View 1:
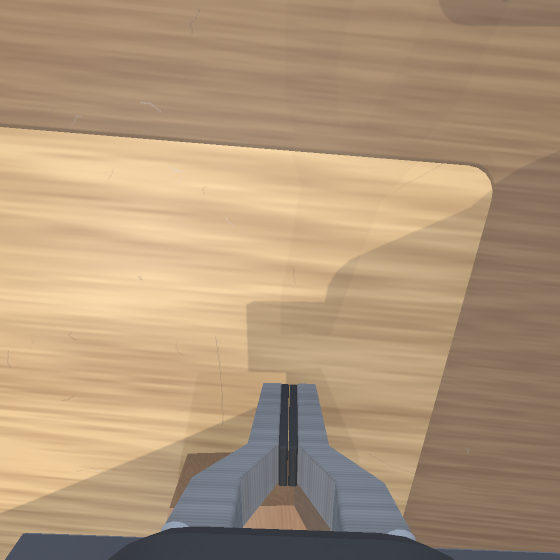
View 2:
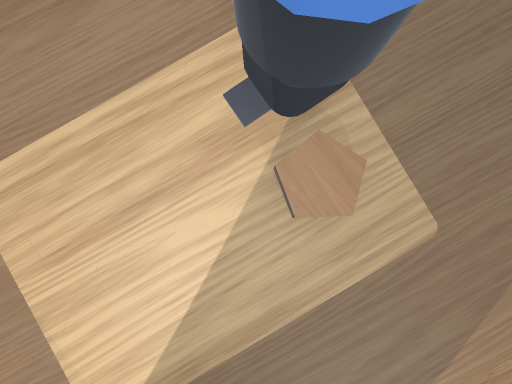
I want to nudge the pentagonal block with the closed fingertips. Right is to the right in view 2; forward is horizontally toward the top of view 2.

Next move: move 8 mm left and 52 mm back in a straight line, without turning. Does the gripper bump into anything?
Yes
